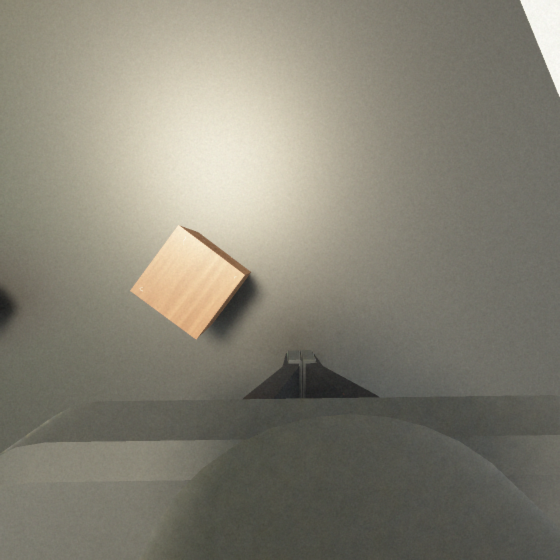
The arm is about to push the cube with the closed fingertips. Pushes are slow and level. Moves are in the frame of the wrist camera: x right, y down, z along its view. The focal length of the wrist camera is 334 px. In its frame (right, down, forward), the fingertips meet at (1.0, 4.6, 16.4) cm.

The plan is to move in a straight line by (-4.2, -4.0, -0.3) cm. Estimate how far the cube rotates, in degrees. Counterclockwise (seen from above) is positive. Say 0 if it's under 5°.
0
